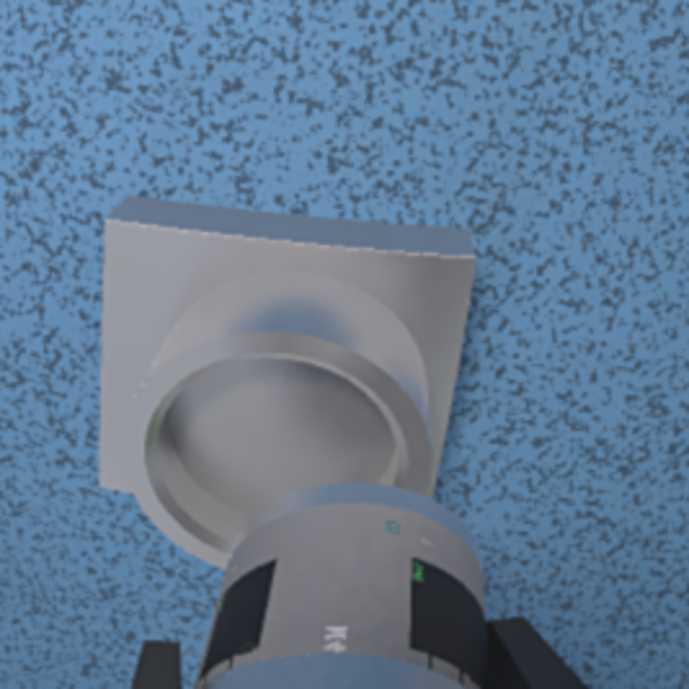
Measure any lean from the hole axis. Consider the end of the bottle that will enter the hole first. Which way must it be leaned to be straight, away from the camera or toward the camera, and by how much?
Away from the camera, 5°
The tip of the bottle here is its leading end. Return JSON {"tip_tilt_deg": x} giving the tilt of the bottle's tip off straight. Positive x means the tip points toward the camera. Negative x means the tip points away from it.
{"tip_tilt_deg": 5}
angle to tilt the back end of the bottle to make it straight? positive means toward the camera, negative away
+5°
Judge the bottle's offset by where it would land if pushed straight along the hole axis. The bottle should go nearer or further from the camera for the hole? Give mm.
Nearer, 5.0 mm.
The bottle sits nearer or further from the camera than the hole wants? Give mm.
Further, 5.0 mm.
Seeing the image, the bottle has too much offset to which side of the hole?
The right
